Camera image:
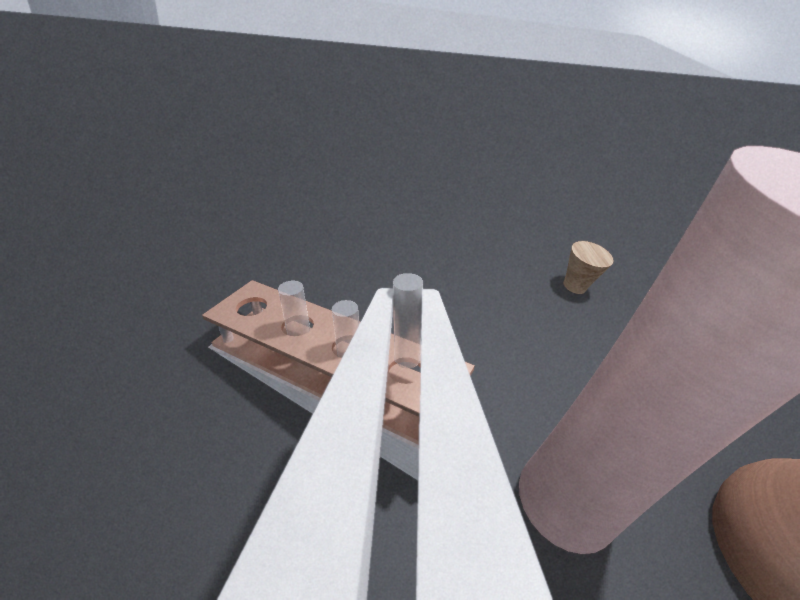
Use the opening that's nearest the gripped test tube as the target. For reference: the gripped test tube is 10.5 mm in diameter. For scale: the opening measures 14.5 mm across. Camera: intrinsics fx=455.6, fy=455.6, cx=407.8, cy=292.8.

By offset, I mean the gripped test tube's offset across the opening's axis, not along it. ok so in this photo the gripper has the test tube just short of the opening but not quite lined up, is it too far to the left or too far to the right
too far to the right
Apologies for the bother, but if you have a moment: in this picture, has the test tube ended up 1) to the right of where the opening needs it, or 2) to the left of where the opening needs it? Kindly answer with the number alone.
1
